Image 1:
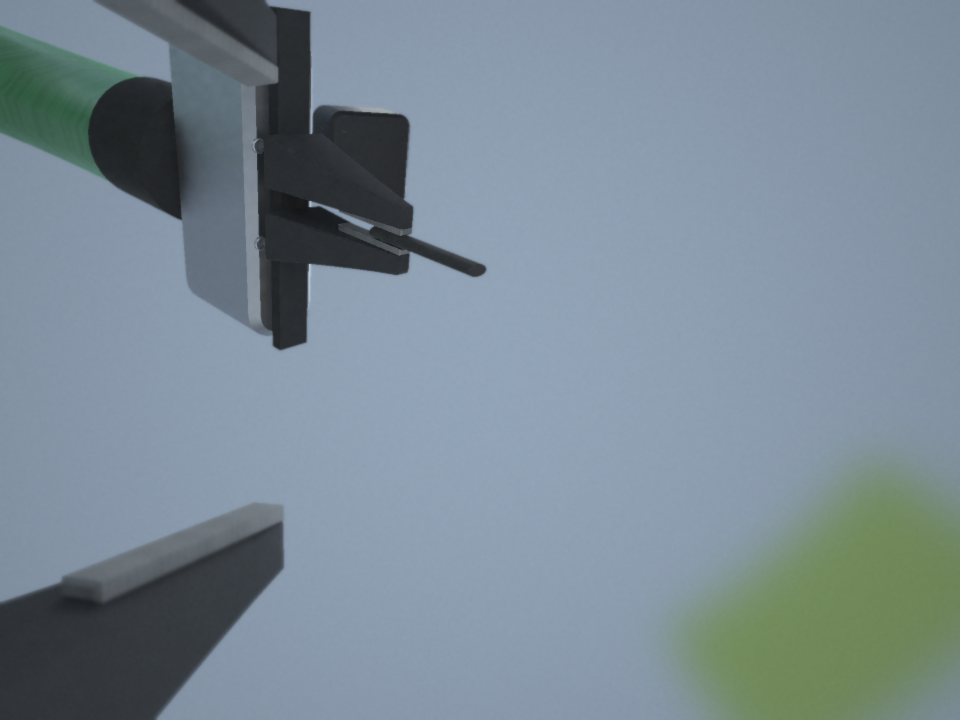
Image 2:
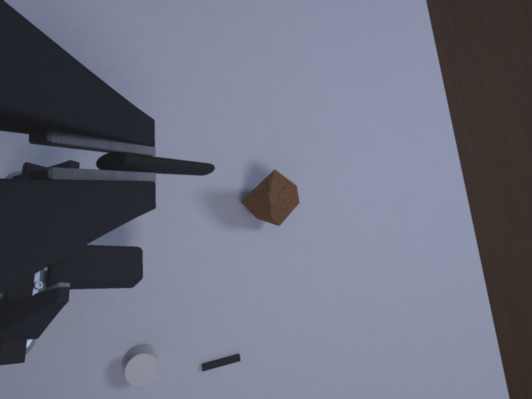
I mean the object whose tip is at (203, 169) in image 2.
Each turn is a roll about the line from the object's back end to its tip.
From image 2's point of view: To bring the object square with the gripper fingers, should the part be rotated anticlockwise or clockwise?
Clockwise
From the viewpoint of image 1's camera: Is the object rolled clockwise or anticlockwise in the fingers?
Clockwise
